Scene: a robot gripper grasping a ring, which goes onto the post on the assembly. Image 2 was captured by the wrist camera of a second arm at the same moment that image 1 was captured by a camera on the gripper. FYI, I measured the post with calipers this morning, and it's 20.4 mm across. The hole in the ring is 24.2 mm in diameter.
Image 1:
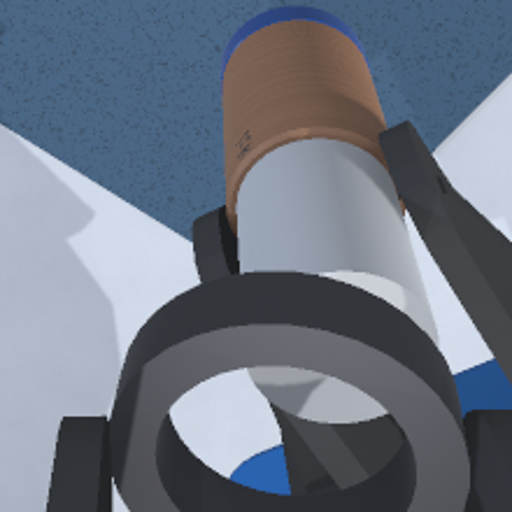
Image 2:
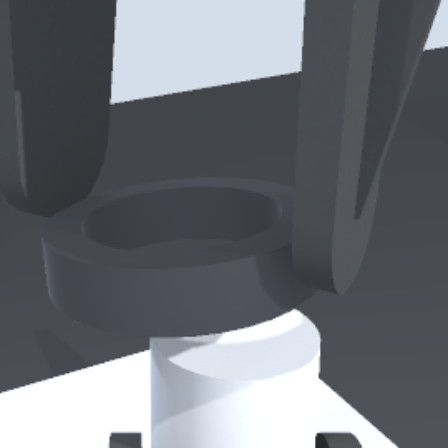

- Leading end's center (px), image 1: (286, 405)
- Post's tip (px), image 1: (340, 350)
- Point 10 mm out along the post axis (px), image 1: (353, 426)
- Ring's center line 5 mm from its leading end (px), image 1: (284, 446)
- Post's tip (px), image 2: (234, 331)
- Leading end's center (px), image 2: (186, 273)
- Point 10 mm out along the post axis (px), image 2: (236, 255)
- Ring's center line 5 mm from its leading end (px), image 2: (182, 234)
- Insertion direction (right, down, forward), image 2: [0.00, 0.98, 0.21]
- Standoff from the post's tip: 6.6 mm
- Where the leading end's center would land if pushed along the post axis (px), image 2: (185, 323)
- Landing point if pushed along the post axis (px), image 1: (281, 356)
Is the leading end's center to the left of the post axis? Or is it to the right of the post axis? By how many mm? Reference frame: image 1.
6.3 mm left
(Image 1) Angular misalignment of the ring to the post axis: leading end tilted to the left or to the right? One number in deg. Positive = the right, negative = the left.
6
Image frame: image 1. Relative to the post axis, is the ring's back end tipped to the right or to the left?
Left
